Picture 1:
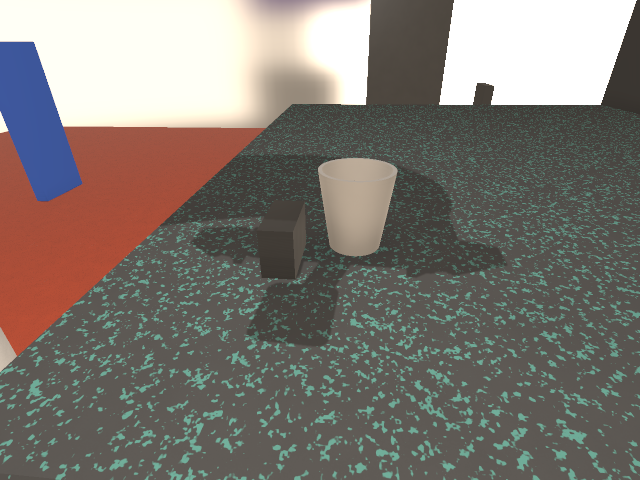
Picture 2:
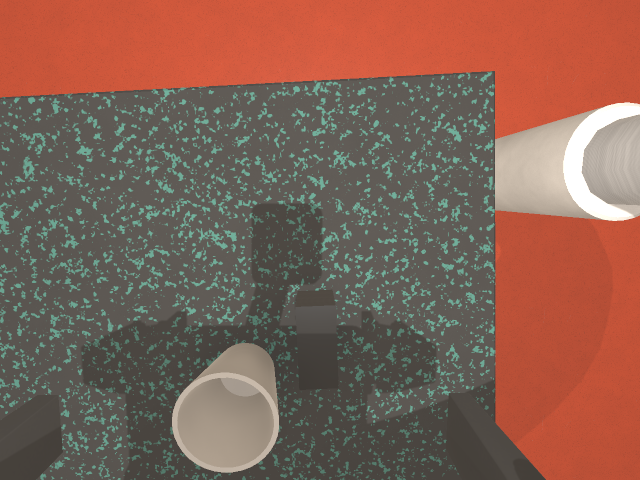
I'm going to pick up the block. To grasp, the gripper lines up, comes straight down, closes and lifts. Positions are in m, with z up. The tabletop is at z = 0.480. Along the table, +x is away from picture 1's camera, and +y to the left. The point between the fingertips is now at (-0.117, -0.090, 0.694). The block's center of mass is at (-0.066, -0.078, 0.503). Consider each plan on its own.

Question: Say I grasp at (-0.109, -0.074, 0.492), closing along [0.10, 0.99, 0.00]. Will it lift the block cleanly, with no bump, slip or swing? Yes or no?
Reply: No

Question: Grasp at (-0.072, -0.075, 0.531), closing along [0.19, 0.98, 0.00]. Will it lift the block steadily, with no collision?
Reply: No

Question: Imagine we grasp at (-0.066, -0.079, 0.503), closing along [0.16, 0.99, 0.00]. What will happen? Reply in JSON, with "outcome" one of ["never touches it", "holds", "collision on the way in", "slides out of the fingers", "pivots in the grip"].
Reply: {"outcome": "collision on the way in"}

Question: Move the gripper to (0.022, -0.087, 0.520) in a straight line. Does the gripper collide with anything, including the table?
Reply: Yes

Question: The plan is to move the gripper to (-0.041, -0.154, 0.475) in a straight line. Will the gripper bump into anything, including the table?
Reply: Yes.
